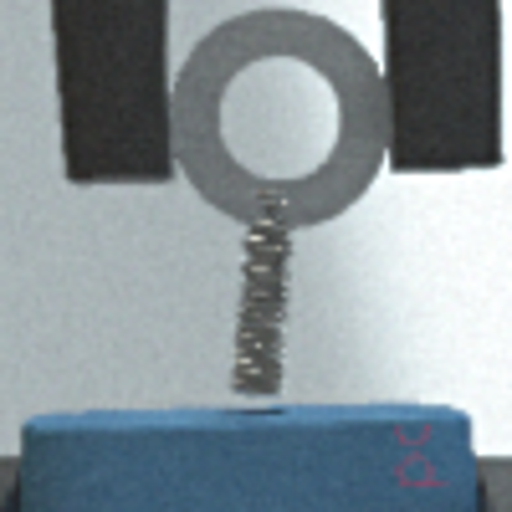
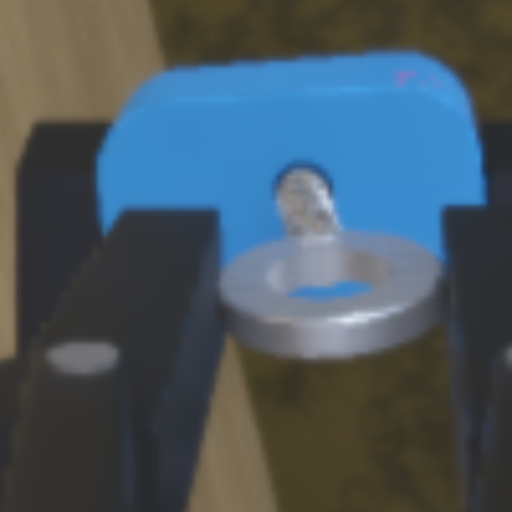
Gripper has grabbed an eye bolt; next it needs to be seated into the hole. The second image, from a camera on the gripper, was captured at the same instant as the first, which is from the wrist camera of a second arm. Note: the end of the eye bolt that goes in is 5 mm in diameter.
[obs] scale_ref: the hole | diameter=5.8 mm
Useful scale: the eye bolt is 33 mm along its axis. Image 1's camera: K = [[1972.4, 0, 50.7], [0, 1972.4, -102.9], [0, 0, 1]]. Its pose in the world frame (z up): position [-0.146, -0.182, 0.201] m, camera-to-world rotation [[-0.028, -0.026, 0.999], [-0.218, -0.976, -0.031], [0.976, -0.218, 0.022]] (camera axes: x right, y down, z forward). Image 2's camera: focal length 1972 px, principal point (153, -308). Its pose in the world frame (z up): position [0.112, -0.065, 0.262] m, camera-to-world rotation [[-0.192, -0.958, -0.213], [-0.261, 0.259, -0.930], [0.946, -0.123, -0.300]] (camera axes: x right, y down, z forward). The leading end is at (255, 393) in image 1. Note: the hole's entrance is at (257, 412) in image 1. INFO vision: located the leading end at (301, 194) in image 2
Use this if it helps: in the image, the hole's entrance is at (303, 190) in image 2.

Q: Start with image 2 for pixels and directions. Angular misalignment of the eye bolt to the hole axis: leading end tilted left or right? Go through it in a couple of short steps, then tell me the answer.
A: Leading end at (301, 194)
30 mm back along its center line: (339, 320)
If it were straight, that would be at (287, 291)
The difference has a component of 51.9 px right
At about 12.36 px/mm, that's 51.9 / 12.36 = 4.2 mm
Its rear end leans asin(4.2 / 30) = 8° that way, so its leading end points left
Final answer: Left

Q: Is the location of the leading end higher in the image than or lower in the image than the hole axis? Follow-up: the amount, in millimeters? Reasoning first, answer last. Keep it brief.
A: Leading end at (301, 194), hole at (303, 190)
Gap along the axis ≈ 1.6 mm
Pushed straight in, it lands at (302, 189)
Its miss has a component of 0.7 px up in the image
Scale that way ≈ 10.26 px/mm
Offset = 0.7 / 10.26 = 0.1 mm
Final answer: 0.1 mm higher

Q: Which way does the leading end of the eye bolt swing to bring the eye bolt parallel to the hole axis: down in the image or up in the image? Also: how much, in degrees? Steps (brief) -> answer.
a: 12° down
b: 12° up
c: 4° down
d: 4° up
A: Leading end at (301, 194)
30 mm back along its center line: (339, 320)
If it were straight, that would be at (287, 291)
The difference has a component of 28.2 px down in the image
At about 12.27 px/mm, that's 28.2 / 12.27 = 2.3 mm
Its rear end leans asin(2.3 / 30) = 4° that way, so its leading end points up in the image
Final answer: c
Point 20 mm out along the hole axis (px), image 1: (246, 178)
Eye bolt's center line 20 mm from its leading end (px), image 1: (275, 160)
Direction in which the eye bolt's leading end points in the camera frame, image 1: [-0.10, 0.99, -0.10]
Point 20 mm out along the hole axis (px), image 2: (294, 250)
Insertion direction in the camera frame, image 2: [0.11, -0.01, 0.99]
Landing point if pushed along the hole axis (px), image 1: (256, 412)

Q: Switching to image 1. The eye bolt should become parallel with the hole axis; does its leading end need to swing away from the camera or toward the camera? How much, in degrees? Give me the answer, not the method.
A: 5° toward

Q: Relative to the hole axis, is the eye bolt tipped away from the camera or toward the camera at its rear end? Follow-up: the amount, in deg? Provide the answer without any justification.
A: 5° toward
